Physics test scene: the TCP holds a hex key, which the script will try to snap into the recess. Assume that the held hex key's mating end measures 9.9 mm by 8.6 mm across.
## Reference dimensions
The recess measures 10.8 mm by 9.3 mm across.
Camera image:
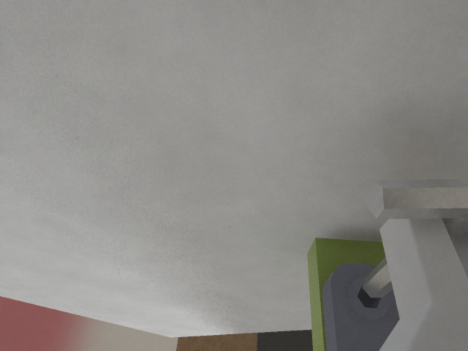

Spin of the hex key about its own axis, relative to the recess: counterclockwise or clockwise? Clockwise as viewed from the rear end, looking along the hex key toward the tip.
counterclockwise
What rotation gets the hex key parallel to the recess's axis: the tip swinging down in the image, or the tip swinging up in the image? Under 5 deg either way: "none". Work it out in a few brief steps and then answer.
Tip at (373, 287)
50 mm back along its center line: (430, 236)
If it were straight, that would be at (431, 240)
The difference has a component of 4.0 px up in the image
At about 3.25 px/mm, that's 4.0 / 3.25 = 1.2 mm
Its rear end leans asin(1.2 / 50) = 1° that way, so its tip points down in the image
So: none
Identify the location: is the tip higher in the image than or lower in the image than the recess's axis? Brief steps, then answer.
Tip at (373, 287), recess at (369, 297)
Gap along the axis ≈ 9.5 mm
Pushed straight in, it lands at (365, 293)
Its miss has a component of 3.3 px up in the image
Scale that way ≈ 2.33 px/mm
Offset = 3.3 / 2.33 = 1.4 mm
So: higher
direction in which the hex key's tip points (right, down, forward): [-0.01, 0.60, 0.80]
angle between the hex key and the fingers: 91 deg
